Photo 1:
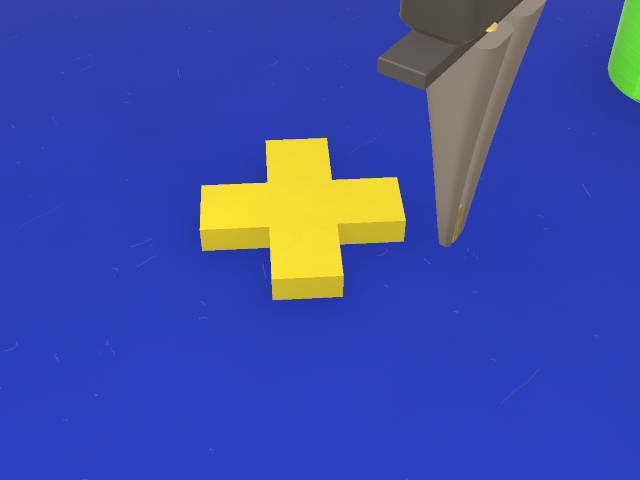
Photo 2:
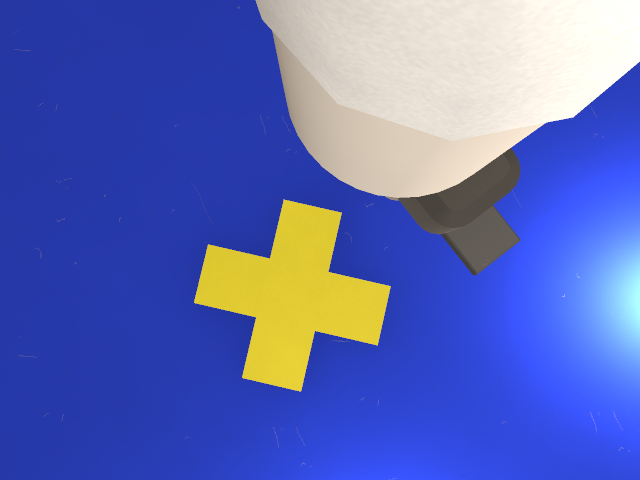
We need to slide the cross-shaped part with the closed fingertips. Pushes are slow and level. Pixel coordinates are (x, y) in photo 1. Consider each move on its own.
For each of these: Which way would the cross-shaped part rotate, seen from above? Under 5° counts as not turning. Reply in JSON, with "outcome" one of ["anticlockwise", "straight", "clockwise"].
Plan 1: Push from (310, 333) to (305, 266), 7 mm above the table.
{"outcome": "straight"}
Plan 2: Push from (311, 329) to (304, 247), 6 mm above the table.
{"outcome": "straight"}
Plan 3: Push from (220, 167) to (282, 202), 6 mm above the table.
{"outcome": "straight"}
